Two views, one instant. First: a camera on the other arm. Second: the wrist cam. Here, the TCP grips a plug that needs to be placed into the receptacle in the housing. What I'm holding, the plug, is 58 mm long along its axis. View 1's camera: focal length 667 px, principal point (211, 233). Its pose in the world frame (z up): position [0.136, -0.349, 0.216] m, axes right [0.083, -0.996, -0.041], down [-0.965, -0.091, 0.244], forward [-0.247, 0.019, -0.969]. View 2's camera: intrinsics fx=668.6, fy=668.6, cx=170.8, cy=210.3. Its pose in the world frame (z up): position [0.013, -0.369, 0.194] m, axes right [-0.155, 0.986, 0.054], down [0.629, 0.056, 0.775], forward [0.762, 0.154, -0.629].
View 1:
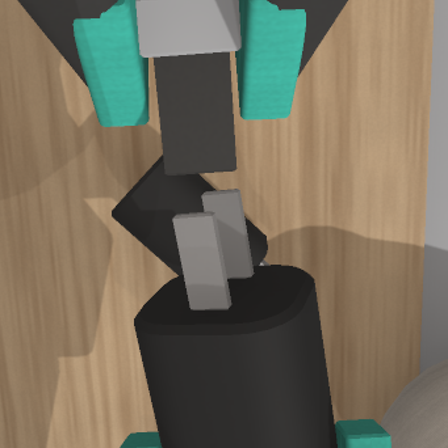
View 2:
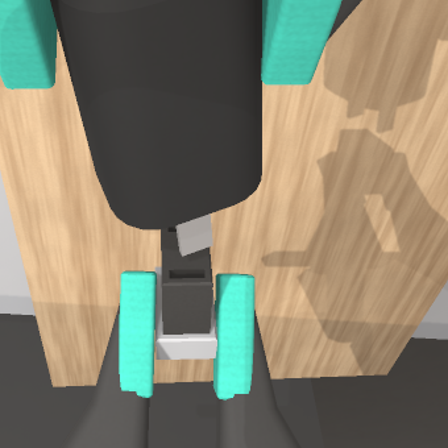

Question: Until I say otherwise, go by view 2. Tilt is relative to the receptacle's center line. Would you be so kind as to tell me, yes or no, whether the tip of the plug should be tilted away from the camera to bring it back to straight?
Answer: No
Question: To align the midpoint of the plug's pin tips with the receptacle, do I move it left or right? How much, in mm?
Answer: right, 0.3 mm
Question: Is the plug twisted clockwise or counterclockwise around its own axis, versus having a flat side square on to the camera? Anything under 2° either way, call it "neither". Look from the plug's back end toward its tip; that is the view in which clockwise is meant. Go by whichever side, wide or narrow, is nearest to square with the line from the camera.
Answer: counterclockwise
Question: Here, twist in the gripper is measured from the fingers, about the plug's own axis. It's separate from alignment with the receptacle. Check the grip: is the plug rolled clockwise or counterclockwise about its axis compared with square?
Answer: counterclockwise
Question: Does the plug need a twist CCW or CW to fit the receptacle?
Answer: It needs a 19° twist CW.
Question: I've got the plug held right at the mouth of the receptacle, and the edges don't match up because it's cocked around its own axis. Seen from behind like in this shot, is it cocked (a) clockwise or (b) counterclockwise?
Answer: b
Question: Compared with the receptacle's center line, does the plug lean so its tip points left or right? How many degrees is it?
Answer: right, 6°
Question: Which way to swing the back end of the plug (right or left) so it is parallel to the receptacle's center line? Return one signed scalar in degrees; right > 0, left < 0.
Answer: +6
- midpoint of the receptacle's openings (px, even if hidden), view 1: (202, 158)
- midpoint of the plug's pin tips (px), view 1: (207, 201)
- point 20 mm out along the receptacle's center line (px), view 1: (211, 276)
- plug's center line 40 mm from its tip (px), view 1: (247, 422)
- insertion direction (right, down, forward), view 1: [-0.07, -0.93, -0.36]
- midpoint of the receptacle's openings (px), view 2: (185, 250)
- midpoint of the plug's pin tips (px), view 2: (184, 226)
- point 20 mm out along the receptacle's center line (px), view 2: (187, 176)
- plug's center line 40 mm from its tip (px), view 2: (161, 57)
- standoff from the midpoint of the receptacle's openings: 7.0 mm
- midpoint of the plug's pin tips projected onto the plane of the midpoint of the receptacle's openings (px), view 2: (184, 250)
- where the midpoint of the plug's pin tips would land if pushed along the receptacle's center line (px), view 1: (204, 157)
